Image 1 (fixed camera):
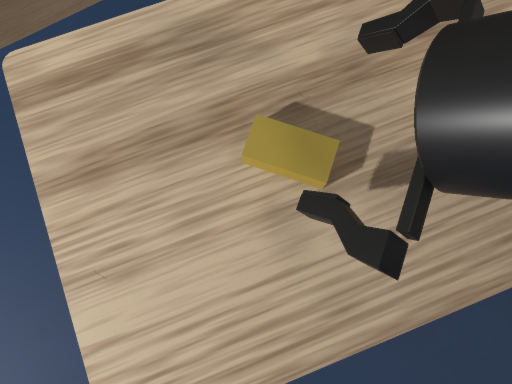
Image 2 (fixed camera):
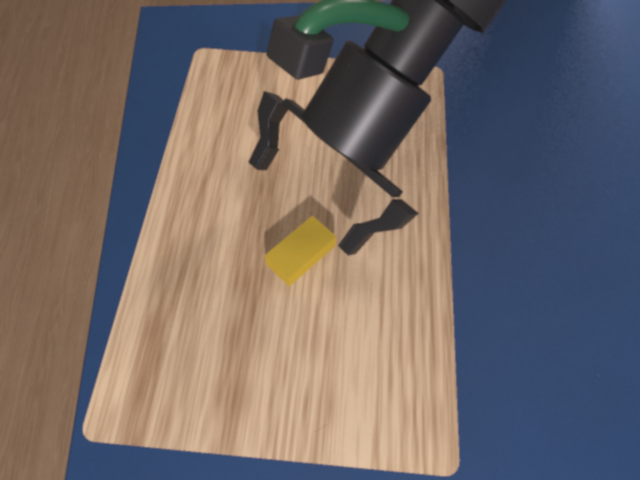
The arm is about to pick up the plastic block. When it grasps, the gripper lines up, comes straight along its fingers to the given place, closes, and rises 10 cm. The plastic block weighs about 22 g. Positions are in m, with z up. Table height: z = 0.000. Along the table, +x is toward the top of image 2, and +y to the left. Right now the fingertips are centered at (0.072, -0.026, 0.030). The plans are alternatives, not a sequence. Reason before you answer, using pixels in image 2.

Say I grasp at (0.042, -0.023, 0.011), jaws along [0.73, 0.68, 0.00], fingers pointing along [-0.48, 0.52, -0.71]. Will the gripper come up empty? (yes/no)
Open fingertips: (258, 212) and (337, 290)
Their height above the table: 0.011 m
Way in: clear.
The fingers overlap it by 0.015 m from their tips.
Width at the pads: 0.027 m
Once gripped, the pads press on it head-on.
Weight: about 22 g
Center of mass: (301, 250)
The pads can hold that.
Answer: no

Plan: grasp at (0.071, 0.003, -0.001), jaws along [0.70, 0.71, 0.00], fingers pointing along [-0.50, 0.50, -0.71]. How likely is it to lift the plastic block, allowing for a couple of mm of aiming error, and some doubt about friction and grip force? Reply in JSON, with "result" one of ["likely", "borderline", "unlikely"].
Open fingertips: (230, 192) and (306, 261)
Their height above the table: -0.001 m
Way in: a finger hits the plastic block at (330, 231).
Answer: {"result": "unlikely"}

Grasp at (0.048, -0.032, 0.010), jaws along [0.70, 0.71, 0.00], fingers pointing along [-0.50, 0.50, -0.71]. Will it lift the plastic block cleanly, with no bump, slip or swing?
Open fingertips: (267, 208) and (350, 282)
Their height above the table: 0.010 m
Way in: clear.
The fingers overlap it by 0.016 m from their tips.
Width at the pads: 0.027 m
Once gripped, the pads press on it head-on.
Weight: about 22 g
Center of mass: (301, 250)
The pads can hold that.
Answer: Yes
